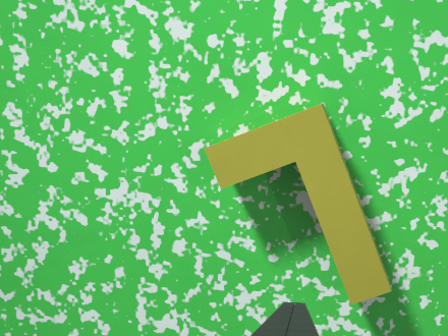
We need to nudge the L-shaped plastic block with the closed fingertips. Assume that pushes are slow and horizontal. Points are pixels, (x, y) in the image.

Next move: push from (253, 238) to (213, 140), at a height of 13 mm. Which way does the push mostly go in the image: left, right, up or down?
up

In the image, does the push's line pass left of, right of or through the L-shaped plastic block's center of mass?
Left of it

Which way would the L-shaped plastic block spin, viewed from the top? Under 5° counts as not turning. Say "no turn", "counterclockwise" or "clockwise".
clockwise
